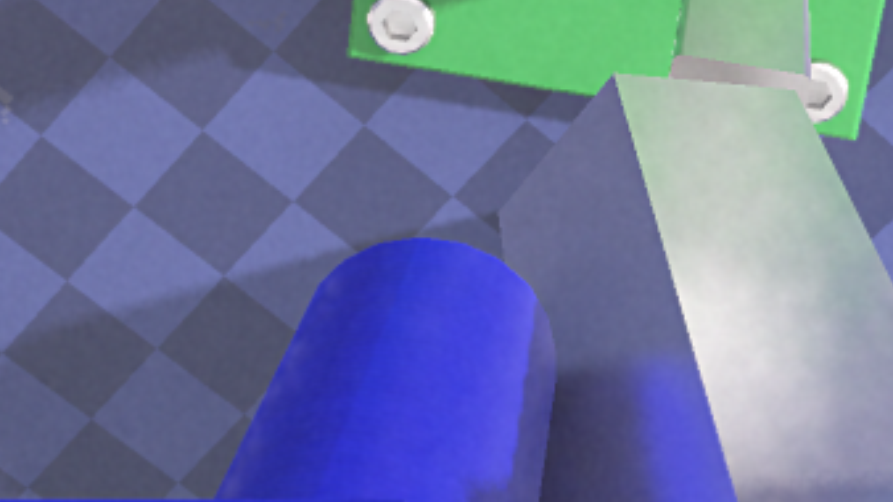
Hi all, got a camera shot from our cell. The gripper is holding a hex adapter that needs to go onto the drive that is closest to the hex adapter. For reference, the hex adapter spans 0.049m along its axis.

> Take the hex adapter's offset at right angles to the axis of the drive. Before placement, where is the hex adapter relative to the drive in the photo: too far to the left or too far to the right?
It's too far to the left.

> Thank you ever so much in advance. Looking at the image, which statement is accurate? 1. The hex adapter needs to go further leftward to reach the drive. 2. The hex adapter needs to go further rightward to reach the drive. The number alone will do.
2

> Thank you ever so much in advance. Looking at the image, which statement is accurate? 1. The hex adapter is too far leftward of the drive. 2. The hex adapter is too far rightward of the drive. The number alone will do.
1

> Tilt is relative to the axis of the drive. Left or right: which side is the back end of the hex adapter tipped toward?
Right
